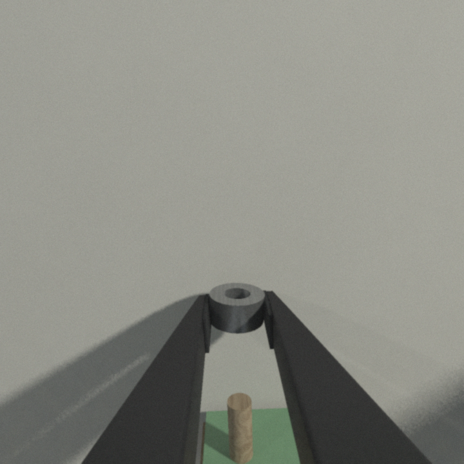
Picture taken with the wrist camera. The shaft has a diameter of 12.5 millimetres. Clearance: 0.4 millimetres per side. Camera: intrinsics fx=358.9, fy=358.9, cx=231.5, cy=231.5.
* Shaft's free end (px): [239, 401]
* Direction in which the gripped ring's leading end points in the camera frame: [-0.02, 0.97, 0.25]
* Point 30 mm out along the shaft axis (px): [237, 349]
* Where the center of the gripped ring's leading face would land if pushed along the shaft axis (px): [239, 389]

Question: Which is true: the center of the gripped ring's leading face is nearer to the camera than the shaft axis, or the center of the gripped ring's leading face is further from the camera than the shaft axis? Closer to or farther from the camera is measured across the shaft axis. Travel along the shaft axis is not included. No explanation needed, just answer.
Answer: Further

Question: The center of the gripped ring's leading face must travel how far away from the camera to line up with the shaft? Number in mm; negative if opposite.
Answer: -8.6

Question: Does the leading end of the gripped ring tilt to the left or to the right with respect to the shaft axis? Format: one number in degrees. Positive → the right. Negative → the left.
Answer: -3

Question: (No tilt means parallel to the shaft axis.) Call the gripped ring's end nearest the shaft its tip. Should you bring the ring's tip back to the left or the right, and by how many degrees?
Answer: The right, 3°

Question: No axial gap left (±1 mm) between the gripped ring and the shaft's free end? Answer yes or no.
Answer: No
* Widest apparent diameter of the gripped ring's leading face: 54 px
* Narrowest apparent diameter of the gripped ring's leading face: 26 px
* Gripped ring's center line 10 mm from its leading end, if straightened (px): [235, 301]
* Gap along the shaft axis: 41.3 mm

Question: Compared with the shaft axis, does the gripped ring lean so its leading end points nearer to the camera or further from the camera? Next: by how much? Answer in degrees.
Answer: 0°
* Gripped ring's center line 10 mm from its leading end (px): [236, 301]
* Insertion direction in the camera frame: [0.04, 0.97, 0.25]
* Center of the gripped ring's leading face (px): [236, 319]
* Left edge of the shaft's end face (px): [227, 401]
